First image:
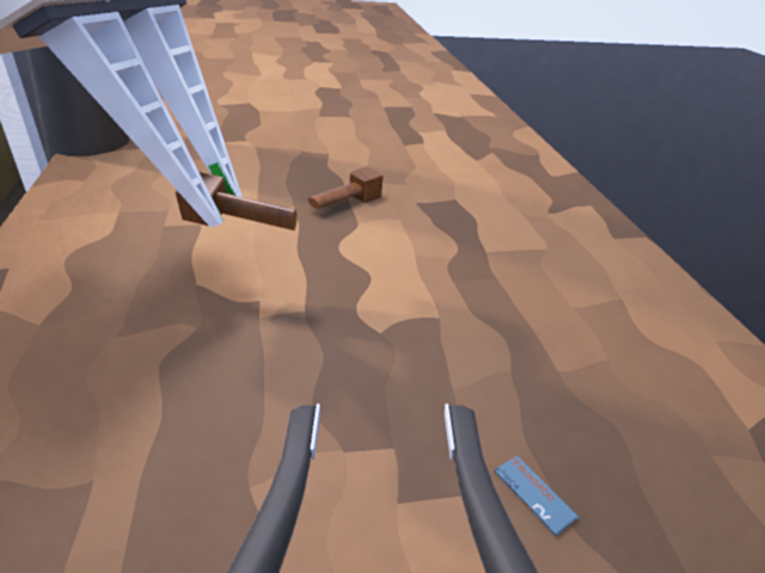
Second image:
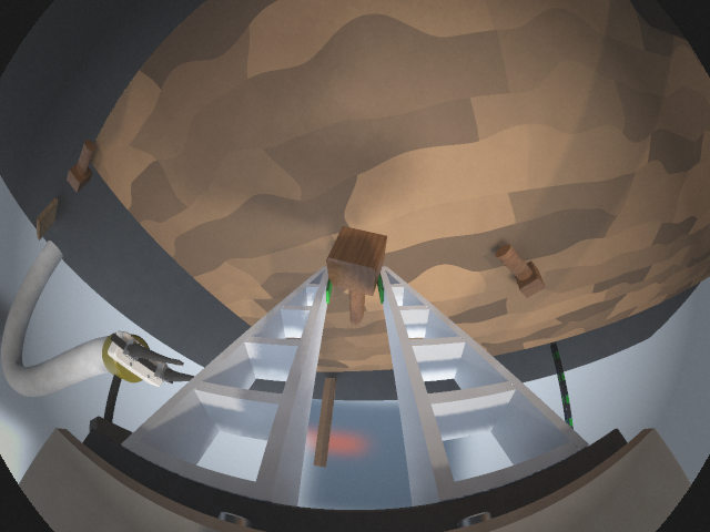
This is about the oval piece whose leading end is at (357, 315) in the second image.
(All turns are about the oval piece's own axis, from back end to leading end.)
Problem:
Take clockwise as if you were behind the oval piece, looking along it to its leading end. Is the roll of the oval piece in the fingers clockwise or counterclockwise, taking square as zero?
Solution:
clockwise
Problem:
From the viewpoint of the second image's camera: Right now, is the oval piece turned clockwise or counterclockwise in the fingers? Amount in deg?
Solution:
17° clockwise
